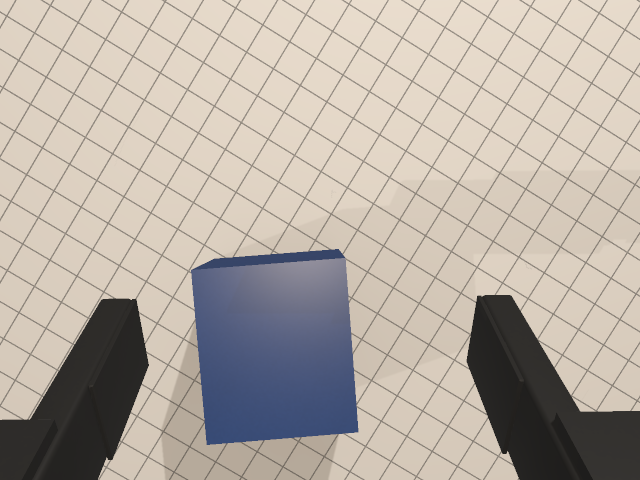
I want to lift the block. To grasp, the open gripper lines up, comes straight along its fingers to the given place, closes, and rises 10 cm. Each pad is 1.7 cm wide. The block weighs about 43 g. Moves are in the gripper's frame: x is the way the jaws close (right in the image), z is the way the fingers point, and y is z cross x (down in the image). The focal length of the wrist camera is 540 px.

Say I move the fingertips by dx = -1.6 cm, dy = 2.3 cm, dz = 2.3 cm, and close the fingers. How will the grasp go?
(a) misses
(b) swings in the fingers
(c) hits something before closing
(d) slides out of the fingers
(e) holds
e

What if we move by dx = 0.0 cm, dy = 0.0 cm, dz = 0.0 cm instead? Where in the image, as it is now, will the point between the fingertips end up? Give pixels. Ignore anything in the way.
[308, 329]

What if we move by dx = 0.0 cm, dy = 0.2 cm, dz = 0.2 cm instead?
[308, 334]
